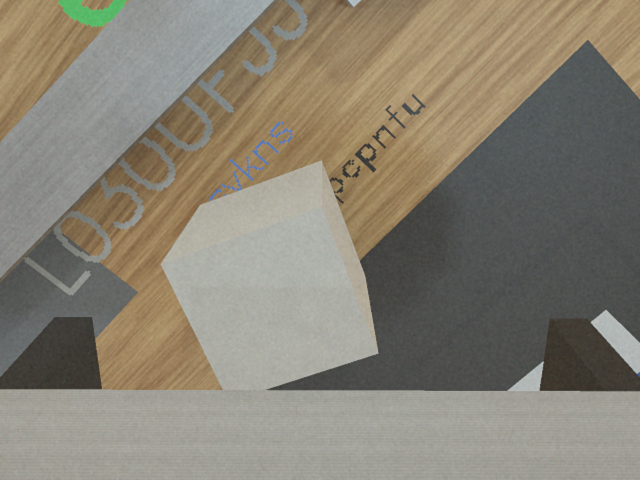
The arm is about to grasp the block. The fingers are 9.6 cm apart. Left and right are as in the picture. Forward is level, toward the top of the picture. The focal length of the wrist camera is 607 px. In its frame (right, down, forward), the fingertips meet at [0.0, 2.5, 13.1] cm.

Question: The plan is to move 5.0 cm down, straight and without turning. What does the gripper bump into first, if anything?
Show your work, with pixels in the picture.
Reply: Path of the gripper's tip: [320, 353] to [320, 266]
Height above the table: 6.4 cm to 1.4 cm
Nothing is in the way.
Answer: Nothing

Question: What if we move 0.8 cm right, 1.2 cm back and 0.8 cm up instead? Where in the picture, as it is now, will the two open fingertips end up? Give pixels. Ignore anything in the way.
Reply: [127, 421] and [585, 423]

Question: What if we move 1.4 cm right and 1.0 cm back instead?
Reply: [167, 391] and [600, 393]

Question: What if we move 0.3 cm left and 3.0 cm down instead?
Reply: [128, 294] and [494, 295]

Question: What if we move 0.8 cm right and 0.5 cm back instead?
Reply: [136, 372] and [575, 373]

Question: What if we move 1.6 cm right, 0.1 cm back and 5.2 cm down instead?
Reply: [212, 265] and [535, 266]

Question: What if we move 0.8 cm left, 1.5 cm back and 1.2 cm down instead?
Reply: [90, 381] and [485, 382]

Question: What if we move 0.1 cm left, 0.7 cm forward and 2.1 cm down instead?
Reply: [119, 282] and [511, 283]
